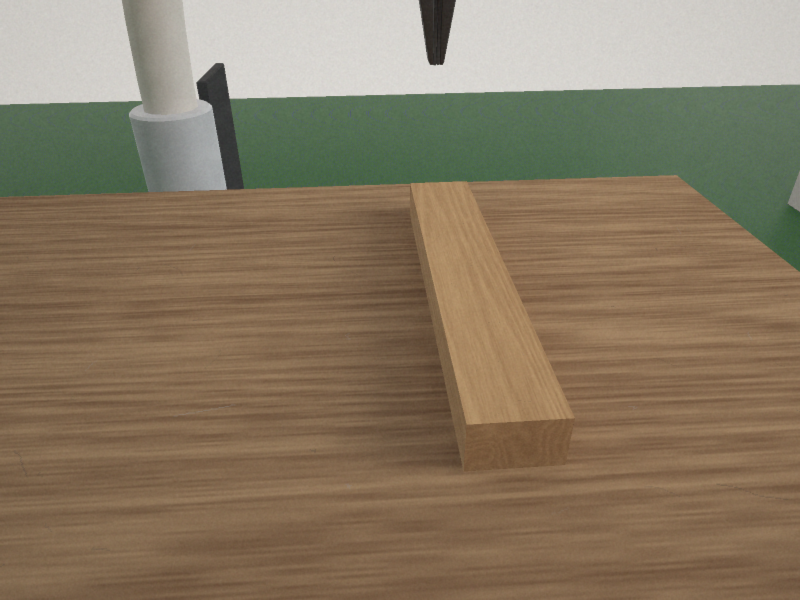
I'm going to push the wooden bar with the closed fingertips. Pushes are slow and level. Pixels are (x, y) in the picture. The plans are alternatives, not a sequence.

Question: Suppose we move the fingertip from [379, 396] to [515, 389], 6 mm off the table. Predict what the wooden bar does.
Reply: It slides, and turns counterclockwise by about 15° (seen from above).

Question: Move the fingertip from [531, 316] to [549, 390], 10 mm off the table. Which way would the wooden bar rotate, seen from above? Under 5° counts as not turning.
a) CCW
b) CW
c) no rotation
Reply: c

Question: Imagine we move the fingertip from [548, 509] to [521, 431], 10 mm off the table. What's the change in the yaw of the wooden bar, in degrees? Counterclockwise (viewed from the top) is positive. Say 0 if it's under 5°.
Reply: 0

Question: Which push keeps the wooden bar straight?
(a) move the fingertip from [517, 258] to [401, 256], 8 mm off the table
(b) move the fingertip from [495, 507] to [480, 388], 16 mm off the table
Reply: (b)

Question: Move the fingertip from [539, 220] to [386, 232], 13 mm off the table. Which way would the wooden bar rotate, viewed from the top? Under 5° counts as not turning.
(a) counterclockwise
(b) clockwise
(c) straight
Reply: a

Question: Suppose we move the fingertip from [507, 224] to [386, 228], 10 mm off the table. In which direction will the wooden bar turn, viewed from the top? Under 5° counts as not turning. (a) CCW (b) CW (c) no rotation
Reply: a
